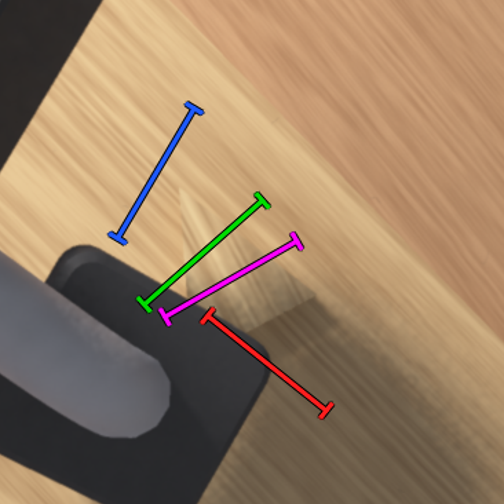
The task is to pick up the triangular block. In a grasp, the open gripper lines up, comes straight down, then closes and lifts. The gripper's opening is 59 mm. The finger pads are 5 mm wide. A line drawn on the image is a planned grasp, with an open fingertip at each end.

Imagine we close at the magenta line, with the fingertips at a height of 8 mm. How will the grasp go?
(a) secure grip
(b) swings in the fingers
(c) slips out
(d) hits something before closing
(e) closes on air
a
